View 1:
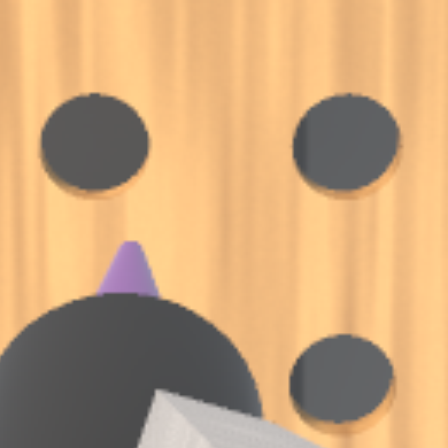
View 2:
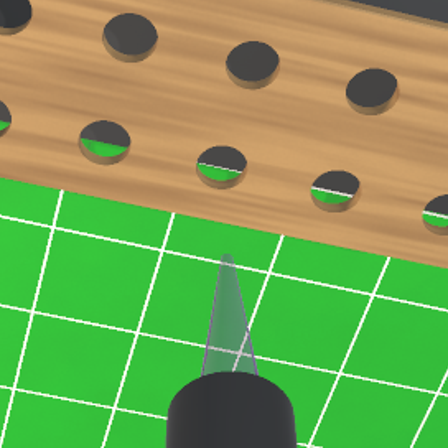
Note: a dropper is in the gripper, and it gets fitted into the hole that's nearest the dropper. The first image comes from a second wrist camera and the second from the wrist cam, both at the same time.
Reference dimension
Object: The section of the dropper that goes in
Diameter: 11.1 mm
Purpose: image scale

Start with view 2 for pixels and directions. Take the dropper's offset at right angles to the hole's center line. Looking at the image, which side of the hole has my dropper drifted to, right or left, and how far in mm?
Right, 0.7 mm
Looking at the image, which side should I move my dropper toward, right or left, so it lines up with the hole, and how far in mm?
Left, 0.7 mm
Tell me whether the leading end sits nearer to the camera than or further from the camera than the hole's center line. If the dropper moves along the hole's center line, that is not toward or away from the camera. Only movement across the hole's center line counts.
nearer
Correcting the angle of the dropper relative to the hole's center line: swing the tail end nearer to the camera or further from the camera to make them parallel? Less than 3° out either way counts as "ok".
ok
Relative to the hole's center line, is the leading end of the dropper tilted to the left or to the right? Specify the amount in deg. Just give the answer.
0°
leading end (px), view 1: [130, 252]
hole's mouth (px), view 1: [94, 147]
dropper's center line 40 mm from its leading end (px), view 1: [120, 442]
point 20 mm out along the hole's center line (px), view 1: [87, 203]
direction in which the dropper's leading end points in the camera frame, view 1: [-0.02, -0.19, 0.98]
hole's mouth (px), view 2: [221, 167]
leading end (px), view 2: [227, 258]
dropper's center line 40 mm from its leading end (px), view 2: [230, 431]
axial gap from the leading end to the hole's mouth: 36.3 mm
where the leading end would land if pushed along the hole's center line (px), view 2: [224, 150]
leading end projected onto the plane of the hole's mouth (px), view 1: [136, 142]
